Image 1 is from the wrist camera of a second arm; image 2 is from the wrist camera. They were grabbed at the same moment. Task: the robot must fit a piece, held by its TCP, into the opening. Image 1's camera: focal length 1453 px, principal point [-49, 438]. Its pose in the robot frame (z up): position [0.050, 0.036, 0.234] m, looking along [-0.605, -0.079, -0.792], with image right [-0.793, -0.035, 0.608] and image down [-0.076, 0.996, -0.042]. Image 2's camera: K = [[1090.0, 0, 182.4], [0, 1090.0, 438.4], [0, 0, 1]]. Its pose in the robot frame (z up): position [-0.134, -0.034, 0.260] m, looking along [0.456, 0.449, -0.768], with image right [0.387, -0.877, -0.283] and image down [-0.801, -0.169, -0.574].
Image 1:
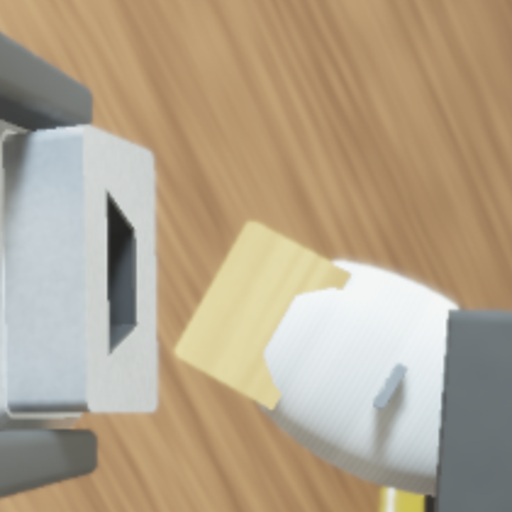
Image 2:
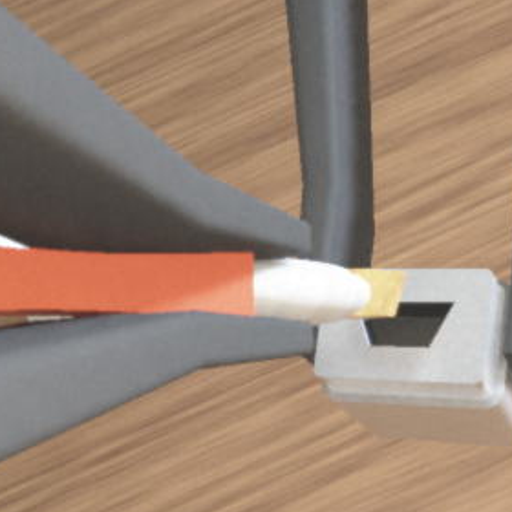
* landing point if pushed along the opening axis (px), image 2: [390, 317]
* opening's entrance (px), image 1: [122, 275]
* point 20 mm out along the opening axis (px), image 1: [350, 259]
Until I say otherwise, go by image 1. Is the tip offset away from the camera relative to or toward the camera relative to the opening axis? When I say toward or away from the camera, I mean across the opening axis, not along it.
toward
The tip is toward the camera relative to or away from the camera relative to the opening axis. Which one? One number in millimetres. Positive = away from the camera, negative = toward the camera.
-1.2
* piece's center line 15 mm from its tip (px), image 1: [371, 374]
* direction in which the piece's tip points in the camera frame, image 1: [-0.85, -0.50, 0.17]
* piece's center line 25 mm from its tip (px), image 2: [224, 291]
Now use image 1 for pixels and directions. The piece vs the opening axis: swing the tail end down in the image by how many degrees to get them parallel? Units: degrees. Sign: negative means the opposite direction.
-32.2
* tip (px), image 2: [375, 297]
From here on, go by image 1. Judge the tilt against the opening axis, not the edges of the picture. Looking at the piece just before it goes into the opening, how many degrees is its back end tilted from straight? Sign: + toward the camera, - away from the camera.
-13.7°
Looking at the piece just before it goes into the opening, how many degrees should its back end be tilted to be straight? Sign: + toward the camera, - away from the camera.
+13.7°
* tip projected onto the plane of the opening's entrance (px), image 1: [118, 292]
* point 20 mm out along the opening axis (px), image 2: [363, 276]
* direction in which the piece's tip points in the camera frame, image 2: [0.84, -0.04, 0.55]
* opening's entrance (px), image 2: [401, 324]
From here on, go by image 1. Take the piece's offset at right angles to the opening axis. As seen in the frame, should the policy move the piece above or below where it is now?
Above
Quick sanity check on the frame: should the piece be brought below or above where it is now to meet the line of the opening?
Above
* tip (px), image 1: [212, 287]
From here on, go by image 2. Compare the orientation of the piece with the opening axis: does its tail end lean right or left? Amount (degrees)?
33.0° left
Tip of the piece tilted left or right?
Right
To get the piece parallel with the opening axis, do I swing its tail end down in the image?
no
